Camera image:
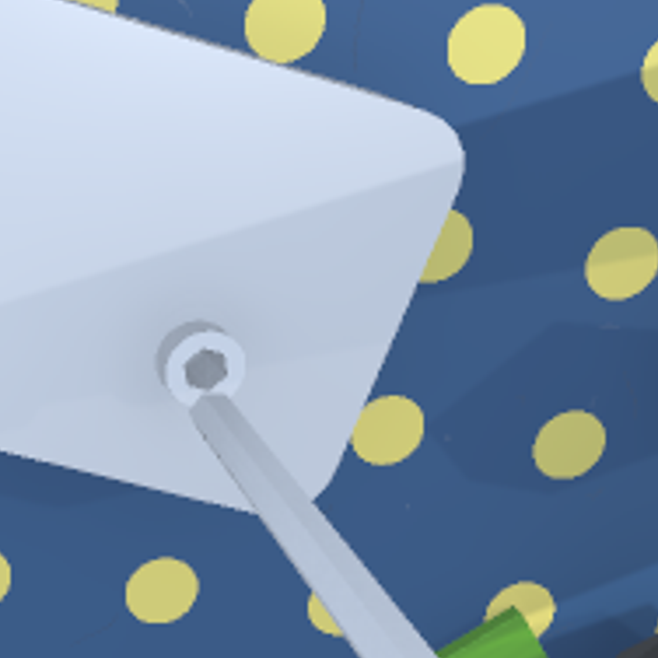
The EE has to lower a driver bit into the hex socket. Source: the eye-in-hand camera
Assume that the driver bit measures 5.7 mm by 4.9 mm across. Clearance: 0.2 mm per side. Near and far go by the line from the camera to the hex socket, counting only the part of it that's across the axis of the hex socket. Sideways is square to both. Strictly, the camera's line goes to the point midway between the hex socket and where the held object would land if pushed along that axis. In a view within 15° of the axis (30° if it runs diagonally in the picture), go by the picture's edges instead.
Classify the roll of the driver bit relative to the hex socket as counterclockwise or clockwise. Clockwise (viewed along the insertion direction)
counterclockwise
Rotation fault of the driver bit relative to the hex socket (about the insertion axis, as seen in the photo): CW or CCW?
CCW
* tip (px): (210, 410)
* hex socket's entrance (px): (205, 369)
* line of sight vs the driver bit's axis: 34 degrees
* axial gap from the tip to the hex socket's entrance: 6.5 mm
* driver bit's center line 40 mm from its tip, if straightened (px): (404, 626)
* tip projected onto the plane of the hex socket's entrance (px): (188, 386)
